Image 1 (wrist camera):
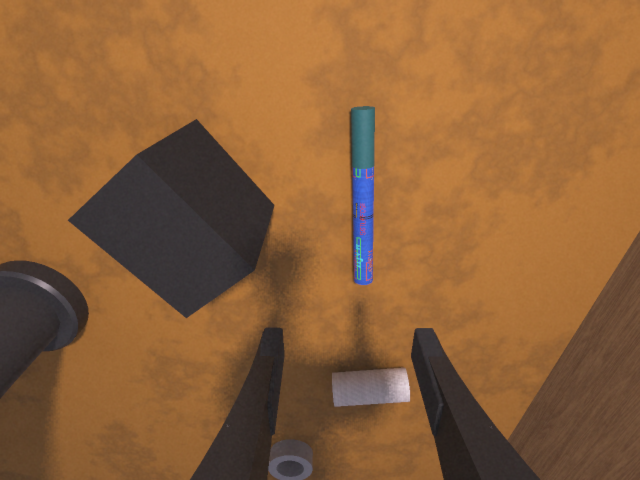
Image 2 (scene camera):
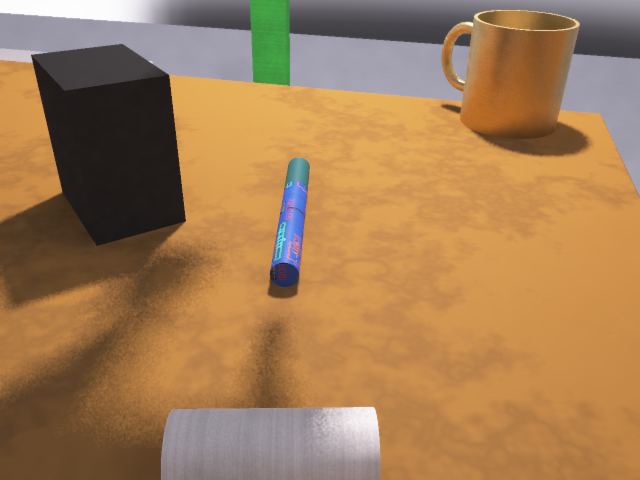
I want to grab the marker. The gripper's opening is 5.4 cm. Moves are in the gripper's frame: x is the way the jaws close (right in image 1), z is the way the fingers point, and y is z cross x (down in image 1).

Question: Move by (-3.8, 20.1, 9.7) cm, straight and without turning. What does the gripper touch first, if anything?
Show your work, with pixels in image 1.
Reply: Path of the gripper's tip: (348, 342) to (293, 432)
Height above the table: 15.4 cm to 5.7 cm
Nothing is in the way.
Answer: Nothing

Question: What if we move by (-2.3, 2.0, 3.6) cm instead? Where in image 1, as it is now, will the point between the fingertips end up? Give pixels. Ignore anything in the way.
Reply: (299, 322)

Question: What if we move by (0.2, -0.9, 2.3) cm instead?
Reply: (349, 291)

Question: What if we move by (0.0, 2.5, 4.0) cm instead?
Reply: (342, 325)

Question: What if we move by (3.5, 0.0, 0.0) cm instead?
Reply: (430, 342)

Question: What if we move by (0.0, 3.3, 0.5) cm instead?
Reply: (345, 386)

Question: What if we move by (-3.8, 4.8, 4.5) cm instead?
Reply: (276, 348)

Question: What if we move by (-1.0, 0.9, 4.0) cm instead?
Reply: (323, 301)

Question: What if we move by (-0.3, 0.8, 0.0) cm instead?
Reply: (340, 355)
